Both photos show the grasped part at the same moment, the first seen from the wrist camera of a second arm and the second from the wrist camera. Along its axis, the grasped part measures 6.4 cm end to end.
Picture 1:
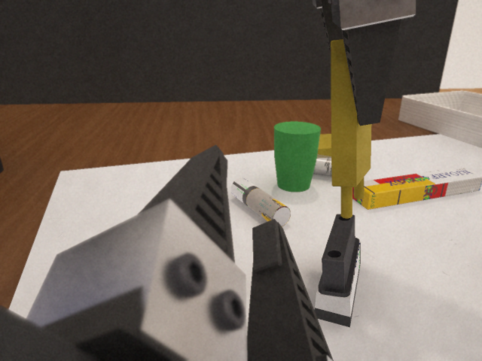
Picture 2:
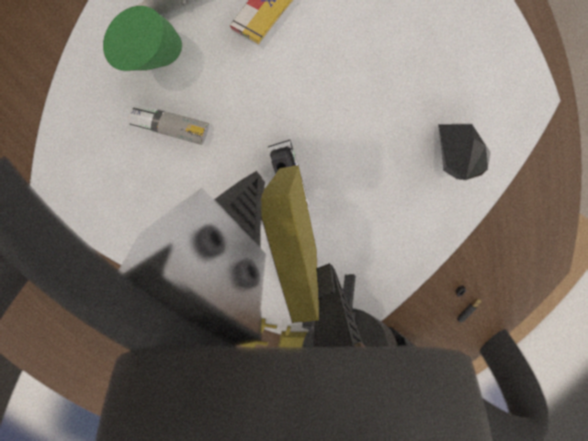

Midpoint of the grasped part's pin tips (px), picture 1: (353, 207)
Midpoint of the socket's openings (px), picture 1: (339, 234)
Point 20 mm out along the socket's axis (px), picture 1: (338, 193)
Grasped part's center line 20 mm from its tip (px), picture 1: (353, 159)
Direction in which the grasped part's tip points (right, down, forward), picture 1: [0.05, 0.98, 0.18]
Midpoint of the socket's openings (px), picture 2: (289, 192)
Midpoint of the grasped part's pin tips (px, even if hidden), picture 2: (300, 203)
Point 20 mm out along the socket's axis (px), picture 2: (288, 209)
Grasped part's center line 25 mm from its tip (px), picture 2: (297, 220)
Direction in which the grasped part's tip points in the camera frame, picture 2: [0.07, -0.35, 0.93]
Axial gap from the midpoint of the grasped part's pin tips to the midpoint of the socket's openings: 15 mm
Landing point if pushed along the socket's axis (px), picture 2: (300, 191)
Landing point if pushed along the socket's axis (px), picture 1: (353, 237)
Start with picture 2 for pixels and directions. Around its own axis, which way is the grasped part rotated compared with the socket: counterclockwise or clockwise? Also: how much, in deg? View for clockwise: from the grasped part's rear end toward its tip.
Clockwise, 3 degrees
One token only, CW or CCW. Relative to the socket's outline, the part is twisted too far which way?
CW
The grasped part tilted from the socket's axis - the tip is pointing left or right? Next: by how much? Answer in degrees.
Right, 4 degrees
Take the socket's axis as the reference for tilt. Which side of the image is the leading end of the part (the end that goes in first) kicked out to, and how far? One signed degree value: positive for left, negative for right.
-4°
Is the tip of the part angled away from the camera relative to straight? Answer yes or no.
yes
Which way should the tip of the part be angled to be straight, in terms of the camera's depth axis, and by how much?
Toward the camera, 11°
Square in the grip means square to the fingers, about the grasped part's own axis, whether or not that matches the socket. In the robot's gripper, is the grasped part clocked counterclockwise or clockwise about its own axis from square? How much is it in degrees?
Clockwise, 20 degrees
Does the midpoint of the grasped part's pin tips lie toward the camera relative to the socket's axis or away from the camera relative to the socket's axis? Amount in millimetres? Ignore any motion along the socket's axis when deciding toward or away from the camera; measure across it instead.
Toward, 1 mm
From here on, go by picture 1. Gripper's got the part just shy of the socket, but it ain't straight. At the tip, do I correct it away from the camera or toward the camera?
Away
